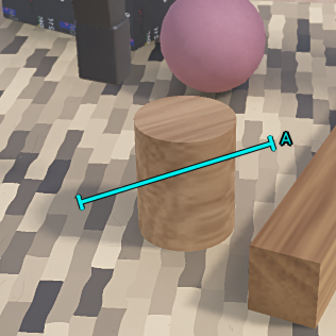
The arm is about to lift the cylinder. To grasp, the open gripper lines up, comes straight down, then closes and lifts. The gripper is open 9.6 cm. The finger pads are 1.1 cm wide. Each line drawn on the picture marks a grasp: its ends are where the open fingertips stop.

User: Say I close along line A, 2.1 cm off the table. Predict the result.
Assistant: It's held firmly, and lifts cleanly.
